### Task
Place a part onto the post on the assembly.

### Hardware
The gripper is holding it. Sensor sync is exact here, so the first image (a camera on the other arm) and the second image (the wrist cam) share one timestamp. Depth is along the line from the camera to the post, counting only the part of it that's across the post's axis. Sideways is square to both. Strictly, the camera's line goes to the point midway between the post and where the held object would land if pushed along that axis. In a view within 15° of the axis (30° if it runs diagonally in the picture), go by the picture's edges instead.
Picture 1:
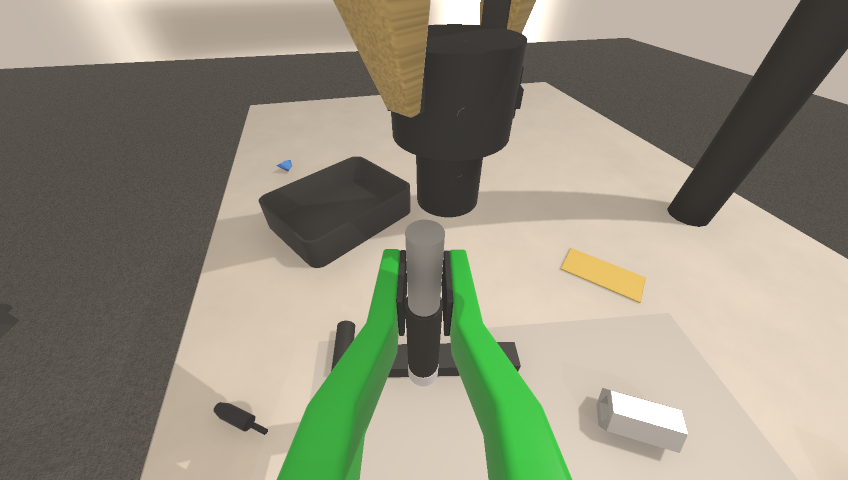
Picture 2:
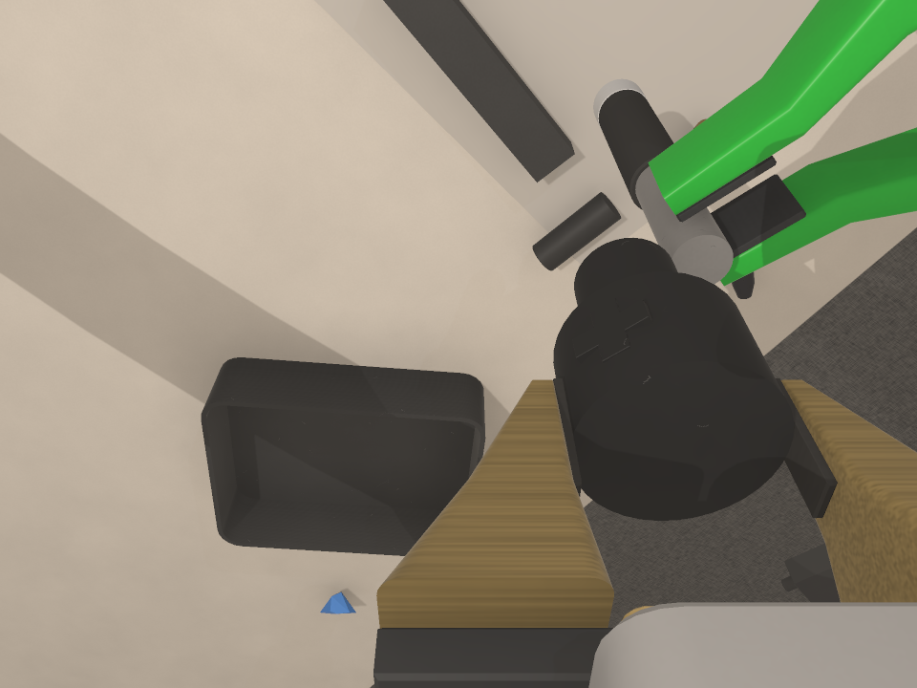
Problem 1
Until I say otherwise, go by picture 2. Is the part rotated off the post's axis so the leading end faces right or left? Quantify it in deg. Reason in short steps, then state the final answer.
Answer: Leading end at [624, 281]
30 mm back along its center line: [654, 371]
If it were straight, that would be at [654, 369]
The difference has a component of 1.2 px left
At about 5.77 px/mm, that's 1.2 / 5.77 = 0.2 mm
Its tail end leans asin(0.2 / 30) = 0° that way
Final answer: 0°
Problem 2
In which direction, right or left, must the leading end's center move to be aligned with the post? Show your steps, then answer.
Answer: Leading end at [624, 281], post at [701, 262]
Gap along the axis ≈ 2.6 mm
Pushed straight on, it lands at [622, 275]
Its miss has a component of 78.0 px left
Scale that way ≈ 4.93 px/mm
Offset = 78.0 / 4.93 = 15.8 mm
Final answer: right
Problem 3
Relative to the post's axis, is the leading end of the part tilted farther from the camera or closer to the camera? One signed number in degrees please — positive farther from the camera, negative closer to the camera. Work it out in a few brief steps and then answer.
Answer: If it were straight, the part would be seen about 33° from end-on
It's seen about 34° from end-on
Its tail end leans 34 - 33 = 1° farther from the camera, so its leading end points closer to the camera
Final answer: -1
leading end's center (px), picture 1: [447, 199]
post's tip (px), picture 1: [425, 232]
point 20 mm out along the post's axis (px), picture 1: [425, 179]
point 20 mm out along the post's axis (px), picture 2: [729, 315]
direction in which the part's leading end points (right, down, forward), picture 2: [0.00, -0.60, 0.80]
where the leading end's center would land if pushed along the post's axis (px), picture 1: [446, 205]
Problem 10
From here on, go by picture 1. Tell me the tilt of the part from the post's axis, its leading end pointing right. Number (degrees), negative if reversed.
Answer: 1
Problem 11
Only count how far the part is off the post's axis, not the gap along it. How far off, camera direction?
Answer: 15.1 mm too far from the camera.
